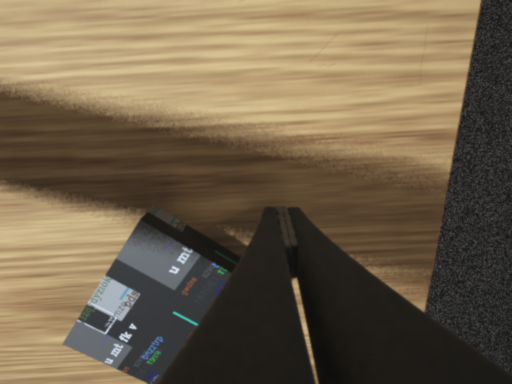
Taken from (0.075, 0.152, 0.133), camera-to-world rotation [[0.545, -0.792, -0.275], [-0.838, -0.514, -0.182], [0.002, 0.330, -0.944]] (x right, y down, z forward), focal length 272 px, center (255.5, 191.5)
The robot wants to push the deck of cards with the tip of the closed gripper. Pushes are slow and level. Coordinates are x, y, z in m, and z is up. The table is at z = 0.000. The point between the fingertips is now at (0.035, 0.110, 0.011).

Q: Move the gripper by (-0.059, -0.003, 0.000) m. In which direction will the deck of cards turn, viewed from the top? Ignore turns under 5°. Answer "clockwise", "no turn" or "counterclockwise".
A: clockwise

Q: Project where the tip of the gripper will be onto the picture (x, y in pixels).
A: (225, 303)

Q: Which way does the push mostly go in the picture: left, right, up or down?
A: down

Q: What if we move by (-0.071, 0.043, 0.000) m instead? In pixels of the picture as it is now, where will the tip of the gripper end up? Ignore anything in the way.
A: (139, 280)

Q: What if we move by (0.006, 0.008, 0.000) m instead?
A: (274, 202)
